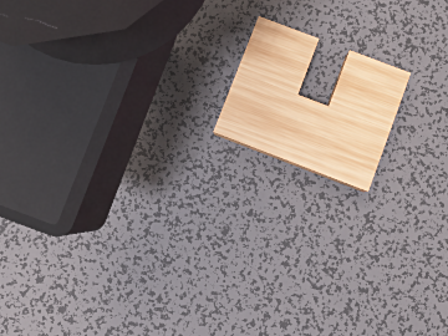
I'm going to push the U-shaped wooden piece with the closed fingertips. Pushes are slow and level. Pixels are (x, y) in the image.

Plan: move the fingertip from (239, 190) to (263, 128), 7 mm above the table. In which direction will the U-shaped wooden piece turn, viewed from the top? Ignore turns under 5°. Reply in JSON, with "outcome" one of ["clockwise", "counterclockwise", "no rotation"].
{"outcome": "clockwise"}
